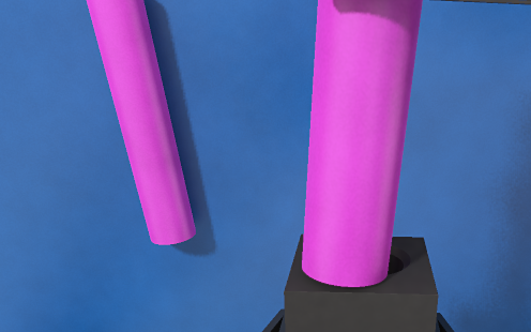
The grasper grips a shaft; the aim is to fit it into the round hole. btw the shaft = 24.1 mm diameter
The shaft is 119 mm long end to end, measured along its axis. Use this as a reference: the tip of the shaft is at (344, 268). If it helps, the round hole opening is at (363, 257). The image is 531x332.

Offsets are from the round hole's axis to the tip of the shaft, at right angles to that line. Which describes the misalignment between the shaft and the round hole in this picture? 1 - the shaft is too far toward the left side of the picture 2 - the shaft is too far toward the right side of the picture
1

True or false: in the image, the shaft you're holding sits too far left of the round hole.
True

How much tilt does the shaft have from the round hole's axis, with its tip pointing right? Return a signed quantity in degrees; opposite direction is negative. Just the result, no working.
-4

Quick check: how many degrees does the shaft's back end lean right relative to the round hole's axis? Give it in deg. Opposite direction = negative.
+4

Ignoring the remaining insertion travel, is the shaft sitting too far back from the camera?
No.

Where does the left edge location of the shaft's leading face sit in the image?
(301, 264)

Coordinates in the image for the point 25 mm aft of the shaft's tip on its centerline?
(353, 181)

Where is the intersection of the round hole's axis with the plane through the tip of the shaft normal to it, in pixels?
(363, 252)

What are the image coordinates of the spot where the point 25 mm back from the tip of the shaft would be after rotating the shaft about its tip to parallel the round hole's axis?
(345, 180)

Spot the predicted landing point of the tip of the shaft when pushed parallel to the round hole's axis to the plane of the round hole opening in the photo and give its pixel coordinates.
(344, 274)
